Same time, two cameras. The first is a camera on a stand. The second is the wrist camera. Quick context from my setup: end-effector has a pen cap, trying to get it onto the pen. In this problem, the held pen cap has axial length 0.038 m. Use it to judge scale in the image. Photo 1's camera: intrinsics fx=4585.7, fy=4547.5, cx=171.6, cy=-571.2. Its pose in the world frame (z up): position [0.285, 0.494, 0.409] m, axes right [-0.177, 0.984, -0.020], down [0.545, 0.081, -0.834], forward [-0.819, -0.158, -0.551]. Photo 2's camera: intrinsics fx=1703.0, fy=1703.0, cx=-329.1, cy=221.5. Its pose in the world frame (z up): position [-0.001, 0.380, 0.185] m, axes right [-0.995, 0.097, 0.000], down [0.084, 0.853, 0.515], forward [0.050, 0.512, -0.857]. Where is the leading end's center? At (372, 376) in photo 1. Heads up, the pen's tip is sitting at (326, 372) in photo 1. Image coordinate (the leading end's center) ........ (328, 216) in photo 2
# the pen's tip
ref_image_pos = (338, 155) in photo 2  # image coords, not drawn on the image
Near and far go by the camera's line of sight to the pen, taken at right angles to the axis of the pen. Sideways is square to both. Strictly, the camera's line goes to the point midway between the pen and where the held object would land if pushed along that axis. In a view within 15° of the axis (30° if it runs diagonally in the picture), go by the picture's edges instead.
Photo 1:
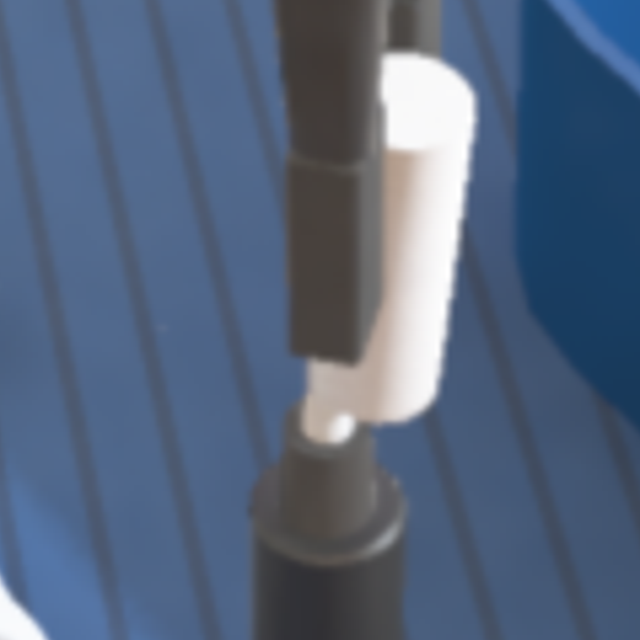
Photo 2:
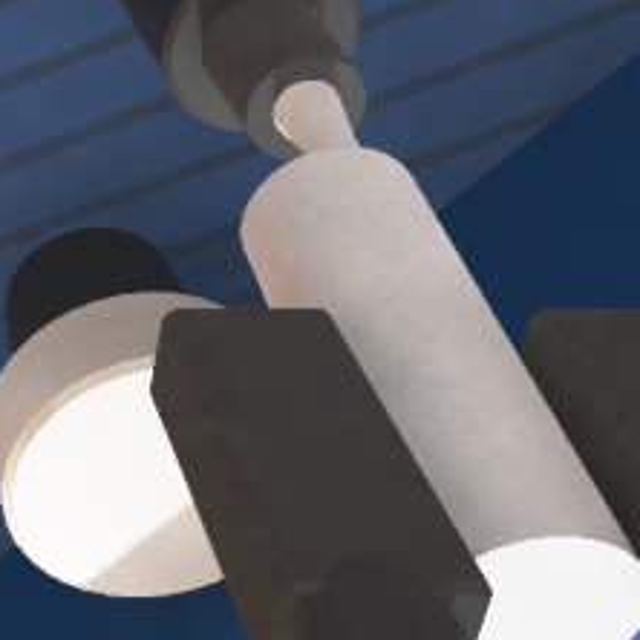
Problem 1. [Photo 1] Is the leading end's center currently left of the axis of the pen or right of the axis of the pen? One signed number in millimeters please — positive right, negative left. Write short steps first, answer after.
Leading end at (372, 376), pen at (326, 372)
Gap along the axis ≈ 0.7 mm
Pushed straight on, it lands at (372, 381)
Its miss has a component of 45.5 px right
Scale that way ≈ 9.98 px/mm
Offset = 45.5 / 9.98 = 4.6 mm
Answer: 4.6
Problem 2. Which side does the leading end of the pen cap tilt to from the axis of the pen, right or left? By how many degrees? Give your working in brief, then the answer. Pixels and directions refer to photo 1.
Leading end at (372, 376)
30 mm back along its center line: (399, 163)
If it were straight, that would be at (373, 154)
The difference has a component of 25.1 px right
At about 10.39 px/mm, that's 25.1 / 10.39 = 2.4 mm
Its rear end leans asin(2.4 / 30) = 5° that way, so its leading end points left
Answer: left, 5 degrees
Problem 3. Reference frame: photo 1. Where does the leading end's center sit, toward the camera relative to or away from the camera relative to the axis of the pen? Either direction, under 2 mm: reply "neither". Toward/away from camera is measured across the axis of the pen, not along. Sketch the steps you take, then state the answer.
Photo 1: leading end at (372, 376), pen at (326, 372)
Photo 2: leading end at (328, 216), pen at (338, 155)
Let g be the gap along the axis, d the offset away from photo 1's camera, and s the offset to the right in photo 1
s ≈ 4.6 mm
In photo 1 it looks -0.4 mm out along the axis: 0.7 g + 0.71 d = -0.4
In photo 2 it looks -3.0 mm across the axis (right is positive): 0.9 d - 0.43 s = -3.0
Solving: g = 0.6 mm, d = -1.1 mm
Answer: neither
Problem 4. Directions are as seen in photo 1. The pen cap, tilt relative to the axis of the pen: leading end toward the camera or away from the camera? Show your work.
If it were straight, the pen cap would be seen about 45° from end-on
It's seen about 43° from end-on
Its rear end leans 45 - 43 = 2° toward the camera, so its leading end points away from the camera
Answer: away
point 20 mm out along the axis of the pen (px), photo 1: (326, 226)
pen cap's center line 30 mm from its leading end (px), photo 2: (476, 508)
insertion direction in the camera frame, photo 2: [0.00, -0.51, 0.86]
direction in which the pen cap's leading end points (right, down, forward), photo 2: [0.02, -0.59, 0.81]
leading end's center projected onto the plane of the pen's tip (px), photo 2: (325, 211)
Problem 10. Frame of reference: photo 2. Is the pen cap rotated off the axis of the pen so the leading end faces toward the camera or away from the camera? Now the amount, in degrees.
toward, 3 degrees
